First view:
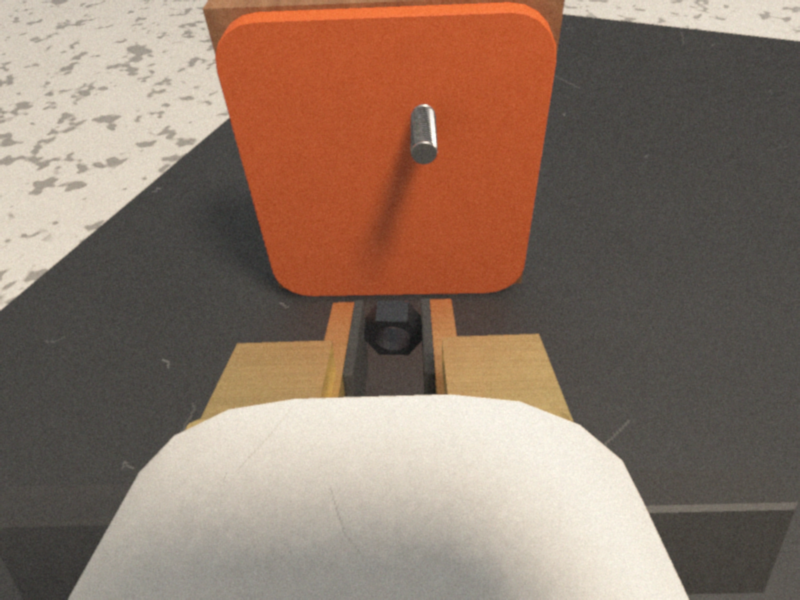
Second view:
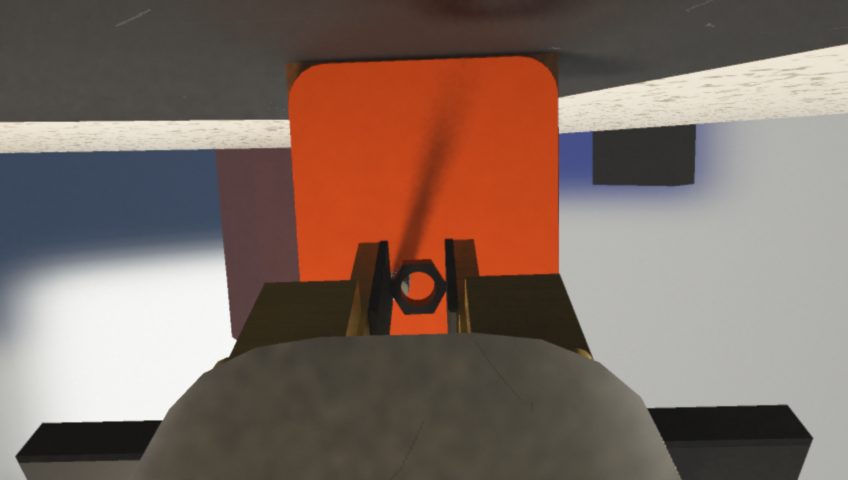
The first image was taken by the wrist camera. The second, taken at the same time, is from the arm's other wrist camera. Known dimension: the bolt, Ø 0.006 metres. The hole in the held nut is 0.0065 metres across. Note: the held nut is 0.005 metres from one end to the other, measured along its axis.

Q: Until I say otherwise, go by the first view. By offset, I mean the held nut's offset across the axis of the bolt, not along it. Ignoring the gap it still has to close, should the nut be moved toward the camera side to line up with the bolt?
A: Yes
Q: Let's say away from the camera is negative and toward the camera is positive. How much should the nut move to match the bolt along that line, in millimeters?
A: +10.4 mm
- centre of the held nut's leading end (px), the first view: (394, 317)
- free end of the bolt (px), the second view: (397, 290)
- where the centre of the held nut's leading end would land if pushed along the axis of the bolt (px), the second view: (419, 251)
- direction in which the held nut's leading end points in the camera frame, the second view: [-0.04, -0.14, 0.99]
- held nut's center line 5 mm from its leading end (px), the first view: (392, 338)
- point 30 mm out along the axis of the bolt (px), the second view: (391, 322)
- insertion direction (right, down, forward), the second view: [0.00, -0.14, 0.99]
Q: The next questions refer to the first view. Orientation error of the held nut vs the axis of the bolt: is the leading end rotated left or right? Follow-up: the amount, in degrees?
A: right, 2°
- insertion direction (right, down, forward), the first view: [0.02, -0.73, 0.68]
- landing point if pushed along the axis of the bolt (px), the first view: (398, 192)
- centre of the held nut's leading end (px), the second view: (417, 283)
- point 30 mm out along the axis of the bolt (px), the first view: (426, 244)
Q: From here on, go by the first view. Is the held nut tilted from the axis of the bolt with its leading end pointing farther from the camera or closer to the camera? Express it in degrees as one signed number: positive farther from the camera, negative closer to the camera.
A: 0
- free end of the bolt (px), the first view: (424, 153)
